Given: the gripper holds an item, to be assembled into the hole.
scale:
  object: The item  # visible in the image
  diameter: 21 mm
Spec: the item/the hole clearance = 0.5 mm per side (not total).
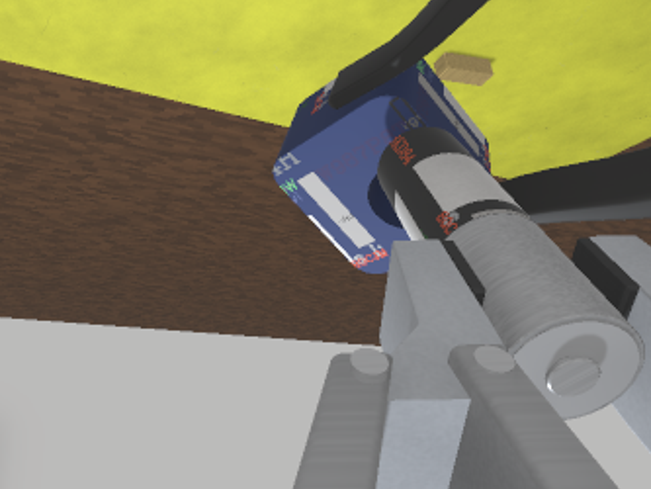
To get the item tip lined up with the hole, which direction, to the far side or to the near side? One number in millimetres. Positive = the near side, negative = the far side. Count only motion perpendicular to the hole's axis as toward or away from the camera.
-12.5

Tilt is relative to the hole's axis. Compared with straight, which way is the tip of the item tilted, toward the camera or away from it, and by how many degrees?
Away from the camera, 7°

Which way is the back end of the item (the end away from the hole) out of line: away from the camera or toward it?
Toward it
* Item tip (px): (419, 165)
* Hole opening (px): (410, 197)
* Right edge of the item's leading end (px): (462, 161)
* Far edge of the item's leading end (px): (418, 201)
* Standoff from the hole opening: 3.5 mm
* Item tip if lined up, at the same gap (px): (409, 204)
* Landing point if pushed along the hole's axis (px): (420, 157)
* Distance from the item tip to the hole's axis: 12.6 mm
